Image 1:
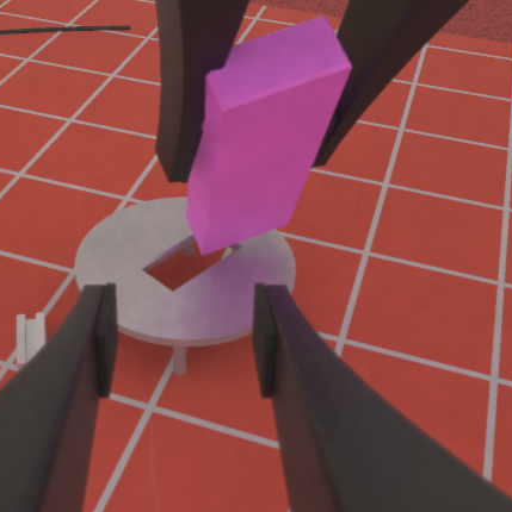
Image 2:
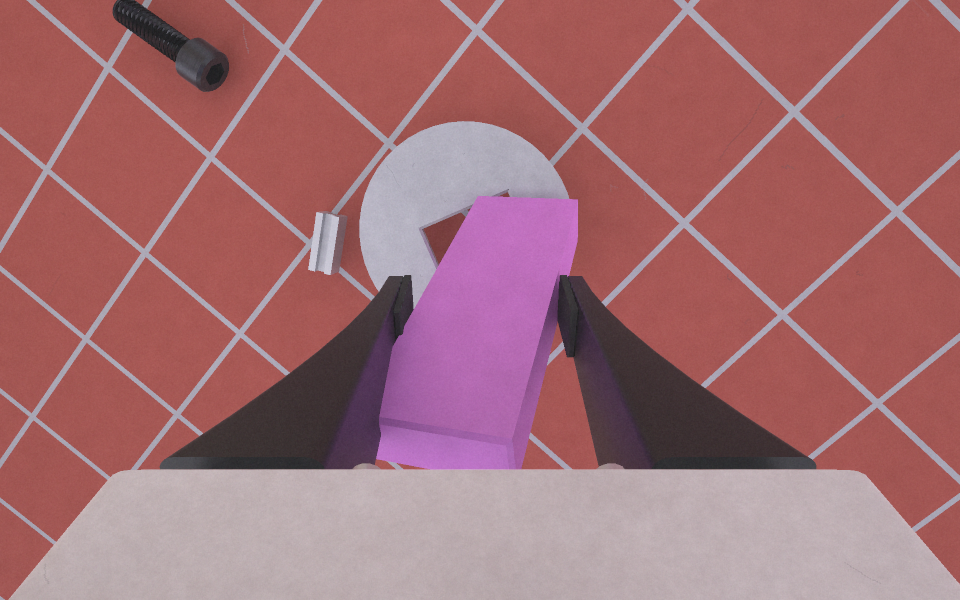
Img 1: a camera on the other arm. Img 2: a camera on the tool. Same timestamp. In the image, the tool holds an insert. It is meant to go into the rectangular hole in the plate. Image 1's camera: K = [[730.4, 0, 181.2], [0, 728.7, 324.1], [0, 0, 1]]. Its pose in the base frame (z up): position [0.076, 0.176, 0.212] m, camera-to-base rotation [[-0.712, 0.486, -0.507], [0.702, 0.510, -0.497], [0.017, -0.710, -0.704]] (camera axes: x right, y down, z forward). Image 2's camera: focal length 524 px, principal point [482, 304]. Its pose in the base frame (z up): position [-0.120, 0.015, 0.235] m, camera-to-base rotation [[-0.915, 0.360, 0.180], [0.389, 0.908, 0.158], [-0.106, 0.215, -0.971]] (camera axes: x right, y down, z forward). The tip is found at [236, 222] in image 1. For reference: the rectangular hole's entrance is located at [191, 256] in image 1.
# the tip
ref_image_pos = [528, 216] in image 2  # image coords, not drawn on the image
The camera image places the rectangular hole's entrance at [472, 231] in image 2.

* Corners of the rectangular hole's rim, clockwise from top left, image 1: [141, 267], [208, 227], [239, 246], [172, 289]
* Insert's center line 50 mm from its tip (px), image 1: [250, 163]
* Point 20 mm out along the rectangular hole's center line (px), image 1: [192, 216]
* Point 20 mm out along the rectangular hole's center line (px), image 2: [465, 235]
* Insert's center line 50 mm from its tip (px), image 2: [496, 298]
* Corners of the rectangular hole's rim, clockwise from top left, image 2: [421, 229], [507, 191], [524, 234], [438, 269]
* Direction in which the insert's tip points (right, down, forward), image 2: [0.27, -0.63, 0.73]
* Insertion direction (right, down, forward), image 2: [0.11, -0.21, 0.97]
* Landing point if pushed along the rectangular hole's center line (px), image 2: [528, 215]
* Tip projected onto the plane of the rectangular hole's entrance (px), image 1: [235, 235]
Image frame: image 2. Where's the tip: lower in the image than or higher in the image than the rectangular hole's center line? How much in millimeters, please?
Higher, 6.4 mm
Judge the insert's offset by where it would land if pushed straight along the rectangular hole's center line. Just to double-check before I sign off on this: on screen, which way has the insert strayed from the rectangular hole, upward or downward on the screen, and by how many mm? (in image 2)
Upward, 6.4 mm
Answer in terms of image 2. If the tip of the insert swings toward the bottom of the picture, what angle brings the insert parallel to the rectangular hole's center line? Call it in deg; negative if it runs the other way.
+28
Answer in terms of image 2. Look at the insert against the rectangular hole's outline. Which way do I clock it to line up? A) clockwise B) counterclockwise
B
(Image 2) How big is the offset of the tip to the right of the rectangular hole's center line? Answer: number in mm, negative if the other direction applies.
+22.5
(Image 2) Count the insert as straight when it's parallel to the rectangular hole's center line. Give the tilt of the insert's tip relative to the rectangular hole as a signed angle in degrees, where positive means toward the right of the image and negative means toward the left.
+10°
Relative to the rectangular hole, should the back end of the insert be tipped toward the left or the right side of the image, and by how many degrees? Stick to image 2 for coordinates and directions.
Toward the right side, 10 degrees
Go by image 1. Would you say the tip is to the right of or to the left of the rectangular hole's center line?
Right
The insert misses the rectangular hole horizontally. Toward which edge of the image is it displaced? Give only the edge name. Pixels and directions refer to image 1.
right
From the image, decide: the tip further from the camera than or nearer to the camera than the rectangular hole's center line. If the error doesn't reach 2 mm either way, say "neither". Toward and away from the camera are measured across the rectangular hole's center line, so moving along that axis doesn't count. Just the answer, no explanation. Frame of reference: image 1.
Further
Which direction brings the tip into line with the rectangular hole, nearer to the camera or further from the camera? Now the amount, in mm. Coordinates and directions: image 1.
Nearer, 15.5 mm
